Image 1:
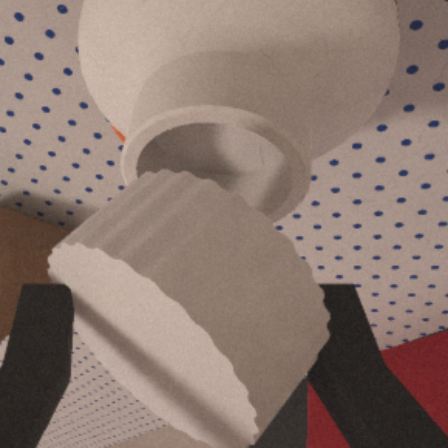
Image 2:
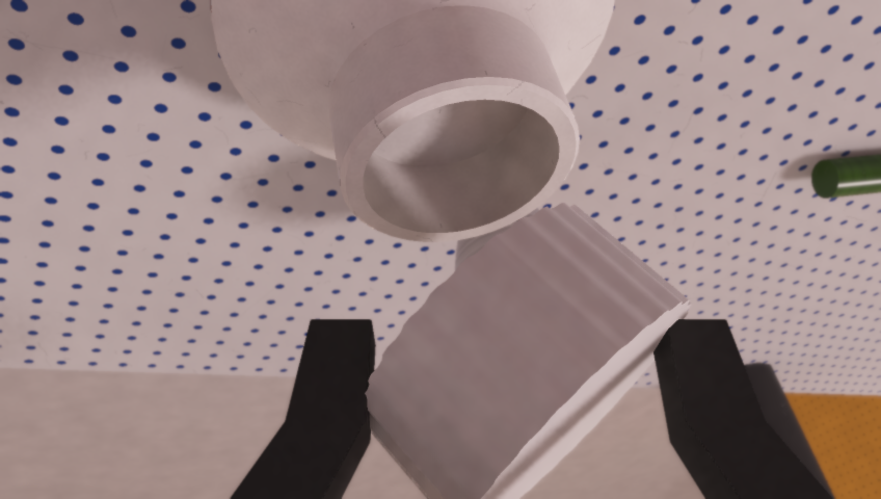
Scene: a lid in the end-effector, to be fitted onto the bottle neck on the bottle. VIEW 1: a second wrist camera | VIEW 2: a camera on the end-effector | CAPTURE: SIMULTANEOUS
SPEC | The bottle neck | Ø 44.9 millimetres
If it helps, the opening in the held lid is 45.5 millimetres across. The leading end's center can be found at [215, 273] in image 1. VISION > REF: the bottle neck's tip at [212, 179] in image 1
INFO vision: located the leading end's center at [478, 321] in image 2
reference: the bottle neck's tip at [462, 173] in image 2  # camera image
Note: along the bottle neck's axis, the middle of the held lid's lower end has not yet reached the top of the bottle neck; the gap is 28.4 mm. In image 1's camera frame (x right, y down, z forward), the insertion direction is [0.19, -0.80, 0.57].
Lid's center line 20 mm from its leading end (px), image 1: [152, 340]
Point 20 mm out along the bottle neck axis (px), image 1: [202, 248]
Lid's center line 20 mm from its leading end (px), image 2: [565, 408]
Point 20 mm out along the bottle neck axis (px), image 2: [487, 263]
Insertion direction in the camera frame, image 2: [-0.19, -0.81, 0.55]
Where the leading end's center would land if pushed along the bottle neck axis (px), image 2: [445, 190]
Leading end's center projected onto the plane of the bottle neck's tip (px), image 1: [228, 169]
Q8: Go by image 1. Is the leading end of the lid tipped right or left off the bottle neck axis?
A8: Right
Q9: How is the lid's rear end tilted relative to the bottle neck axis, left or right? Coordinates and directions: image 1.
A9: Left
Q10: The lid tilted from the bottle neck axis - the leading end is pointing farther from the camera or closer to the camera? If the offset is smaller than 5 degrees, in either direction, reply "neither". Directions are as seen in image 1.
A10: neither
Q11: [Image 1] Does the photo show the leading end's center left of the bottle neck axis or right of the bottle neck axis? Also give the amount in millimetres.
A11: Right, 3 mm
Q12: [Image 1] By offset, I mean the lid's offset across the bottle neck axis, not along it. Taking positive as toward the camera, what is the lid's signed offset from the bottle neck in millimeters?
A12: +4 mm
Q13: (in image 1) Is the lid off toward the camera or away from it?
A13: toward
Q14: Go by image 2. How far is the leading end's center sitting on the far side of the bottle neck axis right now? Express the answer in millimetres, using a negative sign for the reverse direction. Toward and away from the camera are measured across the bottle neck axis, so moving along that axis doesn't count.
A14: 4
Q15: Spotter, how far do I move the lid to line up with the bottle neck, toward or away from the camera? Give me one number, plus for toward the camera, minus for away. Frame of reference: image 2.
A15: +4 mm
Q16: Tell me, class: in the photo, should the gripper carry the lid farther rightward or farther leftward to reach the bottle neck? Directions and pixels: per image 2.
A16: It should carry it farther rightward.
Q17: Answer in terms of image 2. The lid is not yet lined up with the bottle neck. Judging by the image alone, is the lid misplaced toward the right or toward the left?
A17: Toward the left
